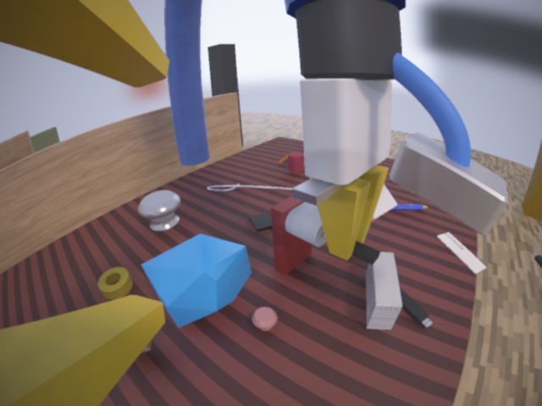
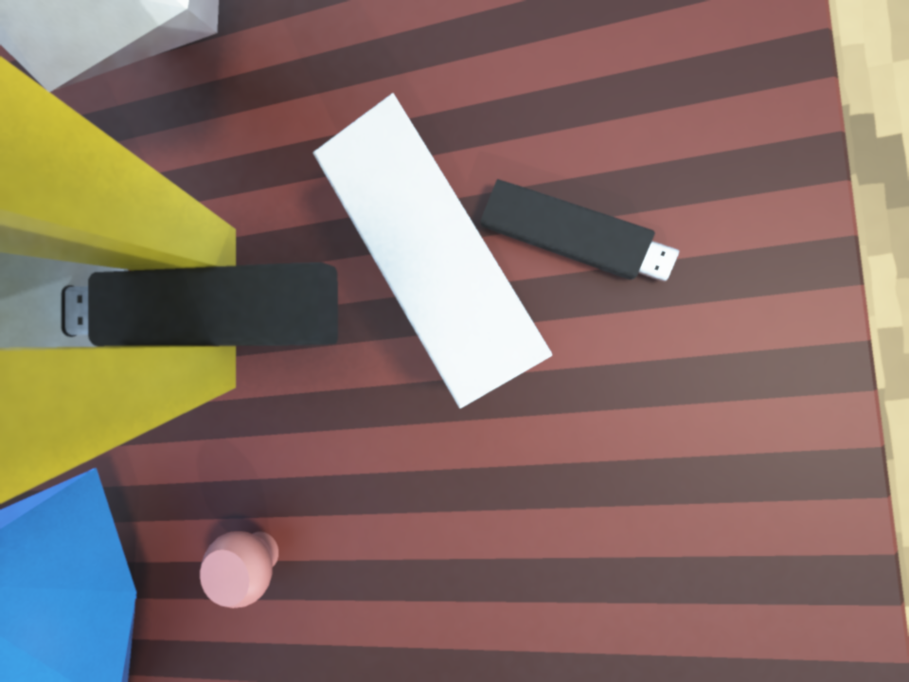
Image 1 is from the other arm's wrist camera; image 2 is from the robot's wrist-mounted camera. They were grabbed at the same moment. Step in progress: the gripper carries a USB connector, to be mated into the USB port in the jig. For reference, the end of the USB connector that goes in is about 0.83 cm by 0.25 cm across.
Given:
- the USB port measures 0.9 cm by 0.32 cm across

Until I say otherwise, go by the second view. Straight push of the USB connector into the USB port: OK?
Yes. It's lined up and straight, so guide it straight in.
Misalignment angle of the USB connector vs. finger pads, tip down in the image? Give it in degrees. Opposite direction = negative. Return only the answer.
0
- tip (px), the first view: (324, 234)
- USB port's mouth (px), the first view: (323, 234)
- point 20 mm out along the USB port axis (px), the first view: (344, 243)
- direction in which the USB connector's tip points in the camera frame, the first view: [-0.72, -0.32, 0.62]
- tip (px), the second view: (71, 310)
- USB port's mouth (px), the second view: (70, 311)
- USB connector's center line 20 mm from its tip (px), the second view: (170, 308)
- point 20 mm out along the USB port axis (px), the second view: (169, 309)
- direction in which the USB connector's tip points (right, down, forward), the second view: [-0.98, 0.01, 0.20]
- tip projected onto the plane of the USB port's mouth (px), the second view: (70, 310)
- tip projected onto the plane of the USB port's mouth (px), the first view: (323, 234)
